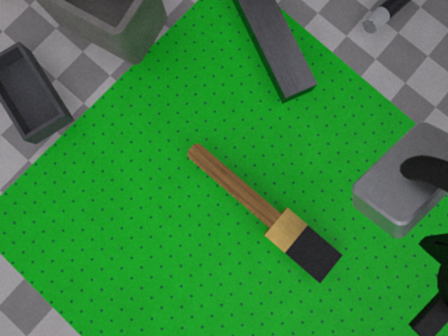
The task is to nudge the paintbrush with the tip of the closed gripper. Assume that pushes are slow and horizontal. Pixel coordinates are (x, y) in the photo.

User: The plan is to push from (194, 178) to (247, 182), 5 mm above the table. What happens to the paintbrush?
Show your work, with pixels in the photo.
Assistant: In the photo, it goes mostly right.
The center of mass is at (269, 216).
The push's line passes above the center of mass.
Pushing right, above the center of mass, turns it clockwise.
Answer: It slides, and turns clockwise by about 15° (seen from above).
